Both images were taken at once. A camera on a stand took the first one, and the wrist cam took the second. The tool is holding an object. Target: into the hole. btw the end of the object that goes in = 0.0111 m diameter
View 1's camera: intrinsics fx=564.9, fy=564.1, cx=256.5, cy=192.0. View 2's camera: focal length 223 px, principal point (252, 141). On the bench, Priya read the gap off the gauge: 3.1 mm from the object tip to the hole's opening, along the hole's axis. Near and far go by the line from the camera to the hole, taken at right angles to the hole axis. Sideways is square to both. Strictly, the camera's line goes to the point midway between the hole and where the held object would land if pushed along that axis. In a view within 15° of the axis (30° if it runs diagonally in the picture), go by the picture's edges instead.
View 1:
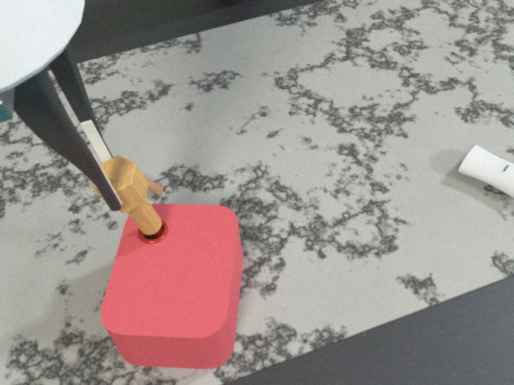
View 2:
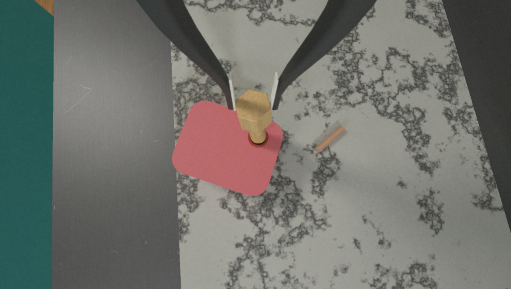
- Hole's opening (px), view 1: (152, 229)
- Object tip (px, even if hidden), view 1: (151, 226)
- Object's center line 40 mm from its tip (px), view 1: (120, 182)
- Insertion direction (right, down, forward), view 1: [0.06, 0.64, 0.77]
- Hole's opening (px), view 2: (258, 137)
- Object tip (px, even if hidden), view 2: (258, 136)
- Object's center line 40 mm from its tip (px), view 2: (253, 110)
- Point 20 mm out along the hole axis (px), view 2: (259, 131)
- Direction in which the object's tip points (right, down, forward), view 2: [0.09, 0.34, 0.94]
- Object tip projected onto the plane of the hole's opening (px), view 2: (258, 137)
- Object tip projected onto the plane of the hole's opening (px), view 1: (153, 229)
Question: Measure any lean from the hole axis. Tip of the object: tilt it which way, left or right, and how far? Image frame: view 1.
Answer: 10.2° to the left
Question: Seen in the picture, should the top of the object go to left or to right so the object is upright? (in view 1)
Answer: right
